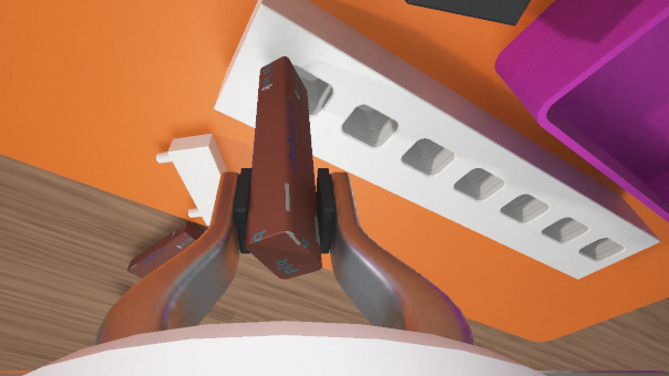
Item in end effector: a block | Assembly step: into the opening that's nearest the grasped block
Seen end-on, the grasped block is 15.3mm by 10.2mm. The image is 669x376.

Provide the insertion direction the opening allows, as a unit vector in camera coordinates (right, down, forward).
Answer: [0.04, -0.71, 0.70]

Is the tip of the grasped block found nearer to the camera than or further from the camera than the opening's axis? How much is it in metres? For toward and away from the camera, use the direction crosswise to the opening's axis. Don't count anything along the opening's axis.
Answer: Nearer, 0.0060 m

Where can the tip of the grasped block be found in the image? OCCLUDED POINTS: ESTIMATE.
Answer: (284, 81)

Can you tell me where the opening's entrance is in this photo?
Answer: (303, 92)

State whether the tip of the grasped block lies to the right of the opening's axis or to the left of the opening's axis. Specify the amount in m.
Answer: Left, 0.0064 m

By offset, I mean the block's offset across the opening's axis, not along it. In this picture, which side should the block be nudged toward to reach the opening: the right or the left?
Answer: It should be nudged toward the right.

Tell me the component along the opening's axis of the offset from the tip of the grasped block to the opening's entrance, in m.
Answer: 0.0048 m

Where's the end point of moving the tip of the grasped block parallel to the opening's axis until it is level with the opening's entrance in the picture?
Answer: (284, 74)

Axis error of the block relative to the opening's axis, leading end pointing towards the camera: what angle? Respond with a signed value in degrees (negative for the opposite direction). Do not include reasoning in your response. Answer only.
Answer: 3

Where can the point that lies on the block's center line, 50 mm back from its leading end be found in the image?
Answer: (284, 199)

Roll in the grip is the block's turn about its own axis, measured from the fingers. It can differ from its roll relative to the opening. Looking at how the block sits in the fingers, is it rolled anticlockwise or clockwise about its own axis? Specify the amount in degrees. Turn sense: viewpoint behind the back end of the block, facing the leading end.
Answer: Anticlockwise, 29°

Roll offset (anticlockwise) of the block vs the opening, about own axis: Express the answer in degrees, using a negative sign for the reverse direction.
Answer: -33

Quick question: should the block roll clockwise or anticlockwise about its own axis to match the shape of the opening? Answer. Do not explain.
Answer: Anticlockwise

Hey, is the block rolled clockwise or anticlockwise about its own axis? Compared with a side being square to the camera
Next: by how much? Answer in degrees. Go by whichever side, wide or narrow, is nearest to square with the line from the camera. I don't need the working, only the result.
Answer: Anticlockwise, 28°

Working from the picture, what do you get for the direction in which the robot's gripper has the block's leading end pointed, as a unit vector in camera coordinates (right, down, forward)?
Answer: [0.00, -0.75, 0.66]
